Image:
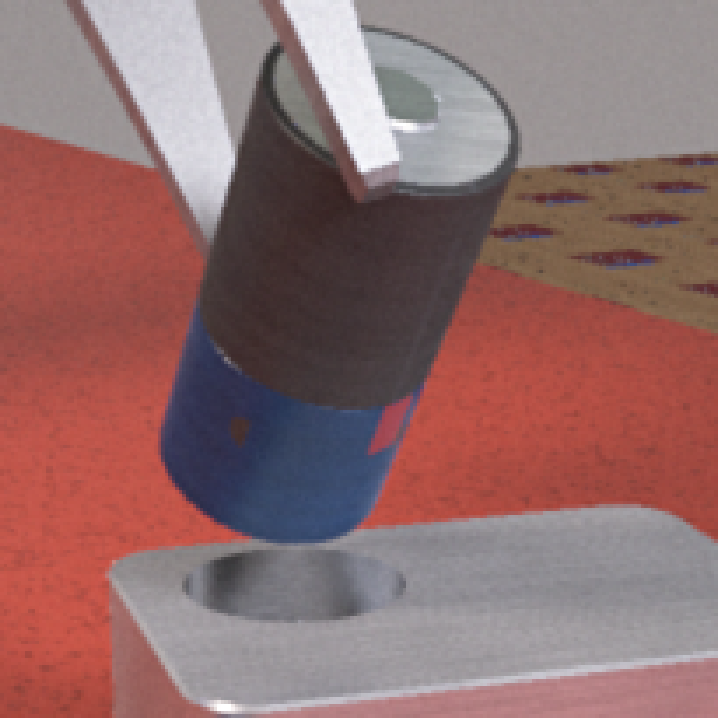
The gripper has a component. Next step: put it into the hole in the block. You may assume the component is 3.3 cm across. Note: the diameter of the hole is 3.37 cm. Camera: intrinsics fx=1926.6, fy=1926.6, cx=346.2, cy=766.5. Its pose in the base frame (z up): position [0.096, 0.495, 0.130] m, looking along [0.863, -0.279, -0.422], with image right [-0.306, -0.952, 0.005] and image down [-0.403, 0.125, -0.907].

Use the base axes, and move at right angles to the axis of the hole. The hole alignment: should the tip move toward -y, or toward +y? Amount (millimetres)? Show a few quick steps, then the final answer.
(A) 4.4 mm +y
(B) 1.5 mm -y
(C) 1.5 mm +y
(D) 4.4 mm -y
Move to the right ≈ 3.5 mm, along [-0.27, -0.96, 0.00]
Move further from the camera ≈ 3.7 mm, along [0.96, -0.27, 0.00]
y: 3.5 × -0.96 + 3.7 × -0.27 = -4.4 mm
=> D
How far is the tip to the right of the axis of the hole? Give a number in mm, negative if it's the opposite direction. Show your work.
Tip at (270, 462), hole at (294, 583)
Gap along the axis ≈ 19.8 mm
Pushed straight in, it lands at (271, 591)
Its miss has a component of 23.1 px to the left
Scale that way ≈ 6.67 px/mm
Offset = 23.1 / 6.67 = 3.5 mm
=> -3.5
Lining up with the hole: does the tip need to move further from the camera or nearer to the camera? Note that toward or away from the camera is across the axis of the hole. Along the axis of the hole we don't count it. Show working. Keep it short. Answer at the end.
Tip at (270, 462), hole at (294, 583)
Gap along the axis ≈ 19.8 mm
Pushed straight in, it lands at (271, 591)
Its miss has a component of 8.4 px nearer to the camera
Scale that way ≈ 2.25 px/mm
Offset = 8.4 / 2.25 = 3.7 mm
=> further
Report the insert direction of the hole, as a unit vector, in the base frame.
[0.00, 0.00, -1.00]
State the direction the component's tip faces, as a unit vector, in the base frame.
[0.50, 0.12, -0.85]
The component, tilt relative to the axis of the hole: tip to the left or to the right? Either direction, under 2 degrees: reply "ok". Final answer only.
left
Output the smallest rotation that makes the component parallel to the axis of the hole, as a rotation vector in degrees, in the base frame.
[-7, 30, 0]
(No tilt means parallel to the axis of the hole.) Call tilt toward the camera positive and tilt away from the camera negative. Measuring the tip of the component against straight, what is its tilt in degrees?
-28°
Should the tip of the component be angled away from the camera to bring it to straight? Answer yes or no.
no
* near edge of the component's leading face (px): (255, 541)
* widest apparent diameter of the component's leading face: 228 px
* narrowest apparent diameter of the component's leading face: 153 px
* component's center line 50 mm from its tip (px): (367, 179)
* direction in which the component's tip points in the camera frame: [-0.27, 0.59, 0.76]
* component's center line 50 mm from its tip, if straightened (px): (265, 98)
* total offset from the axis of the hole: 5.1 mm
